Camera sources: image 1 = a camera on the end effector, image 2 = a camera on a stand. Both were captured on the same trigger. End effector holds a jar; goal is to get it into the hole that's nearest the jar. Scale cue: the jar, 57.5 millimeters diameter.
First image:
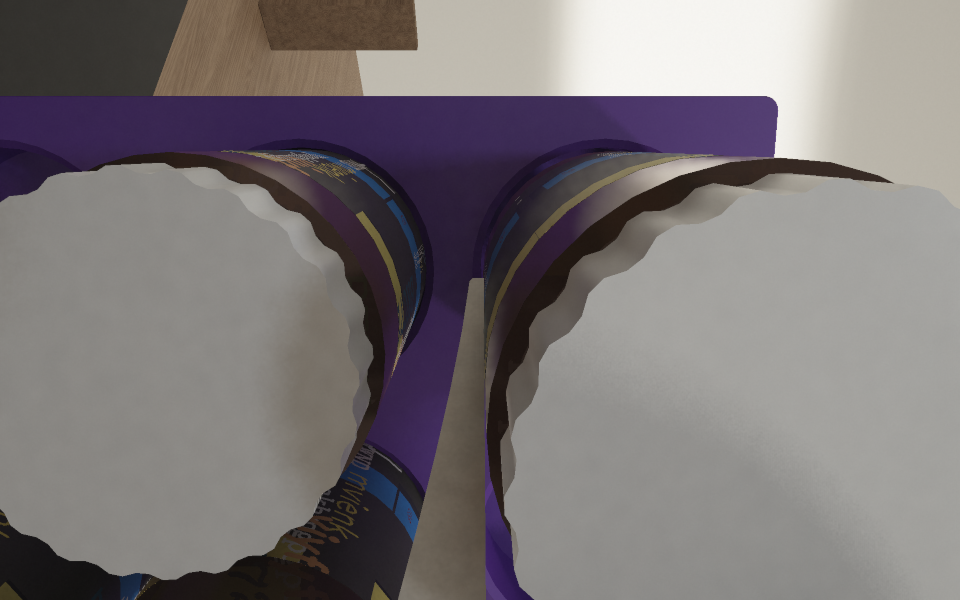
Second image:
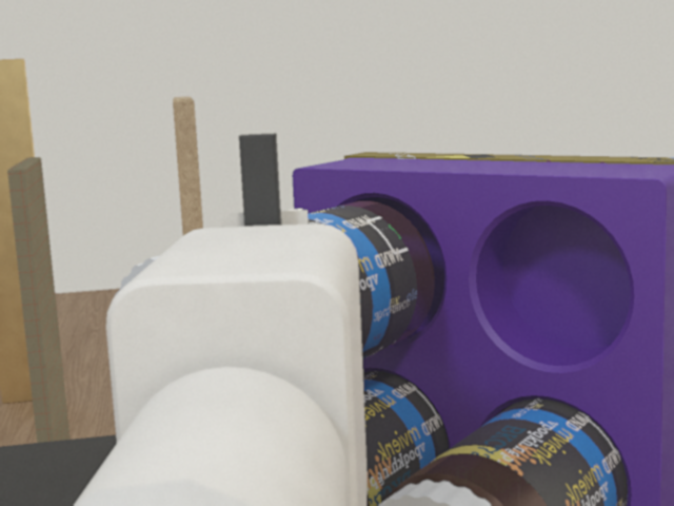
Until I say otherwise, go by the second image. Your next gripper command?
It's lined up and straight, so push it straight in.
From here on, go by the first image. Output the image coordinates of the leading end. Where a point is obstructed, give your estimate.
[603, 274]
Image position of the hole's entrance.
[600, 270]
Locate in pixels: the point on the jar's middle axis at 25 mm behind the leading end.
[623, 295]
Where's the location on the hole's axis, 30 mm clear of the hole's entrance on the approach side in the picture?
[625, 295]
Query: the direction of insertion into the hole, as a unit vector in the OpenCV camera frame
[0.00, -0.21, 0.98]
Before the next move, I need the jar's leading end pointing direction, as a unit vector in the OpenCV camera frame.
[0.00, -0.21, 0.98]
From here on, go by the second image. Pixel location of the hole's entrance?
[377, 270]
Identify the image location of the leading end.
[373, 272]
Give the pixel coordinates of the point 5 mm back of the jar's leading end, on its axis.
[366, 275]
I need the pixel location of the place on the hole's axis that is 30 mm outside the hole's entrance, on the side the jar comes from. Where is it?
[334, 286]
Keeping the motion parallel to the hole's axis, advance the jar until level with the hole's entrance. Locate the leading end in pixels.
[378, 270]
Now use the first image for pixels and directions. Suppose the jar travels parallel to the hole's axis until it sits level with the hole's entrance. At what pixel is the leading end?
[600, 271]
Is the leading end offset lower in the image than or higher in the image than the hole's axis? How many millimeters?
0.3 mm lower
